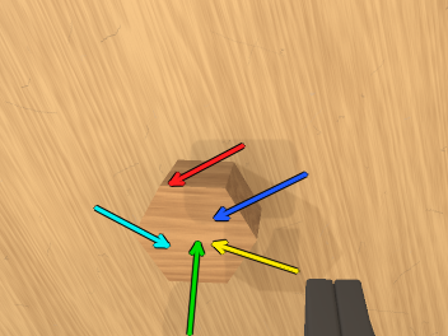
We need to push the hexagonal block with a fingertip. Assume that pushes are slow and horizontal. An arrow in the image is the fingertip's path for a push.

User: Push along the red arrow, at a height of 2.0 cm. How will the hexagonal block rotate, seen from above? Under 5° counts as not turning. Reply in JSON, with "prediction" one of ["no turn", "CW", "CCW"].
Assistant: {"prediction": "CCW"}
